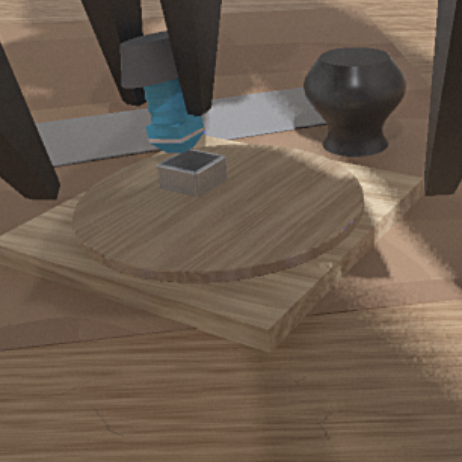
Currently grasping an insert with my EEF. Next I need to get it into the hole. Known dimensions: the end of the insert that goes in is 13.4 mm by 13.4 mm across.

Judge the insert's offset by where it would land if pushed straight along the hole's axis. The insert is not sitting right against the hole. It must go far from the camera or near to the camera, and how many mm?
Near to the camera, by 5.1 mm.
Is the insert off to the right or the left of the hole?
It's off to the left.
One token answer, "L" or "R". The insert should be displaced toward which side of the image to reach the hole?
R
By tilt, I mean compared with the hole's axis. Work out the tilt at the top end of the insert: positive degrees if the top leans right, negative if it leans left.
-6°
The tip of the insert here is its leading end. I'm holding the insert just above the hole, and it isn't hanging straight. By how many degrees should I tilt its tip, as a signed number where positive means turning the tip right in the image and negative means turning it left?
-6°
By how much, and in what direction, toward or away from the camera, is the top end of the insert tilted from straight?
6° away from the camera
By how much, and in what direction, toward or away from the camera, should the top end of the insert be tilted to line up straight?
6° toward the camera
